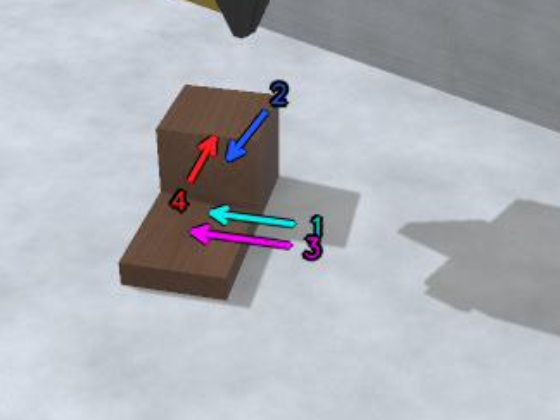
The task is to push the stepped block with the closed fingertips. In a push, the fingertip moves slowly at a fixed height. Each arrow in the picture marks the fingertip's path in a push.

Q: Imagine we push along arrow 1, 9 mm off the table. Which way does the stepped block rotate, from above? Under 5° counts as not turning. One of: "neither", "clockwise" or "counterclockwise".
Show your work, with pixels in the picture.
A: The push goes from (292, 223) to (212, 213).
In the picture, it goes mostly left.
The center of mass is at (214, 174). Projected to the push's height, it's at (214, 193).
The push's line passes below the center of mass.
Pushing left, below the center of mass, turns it clockwise.
Answer: clockwise
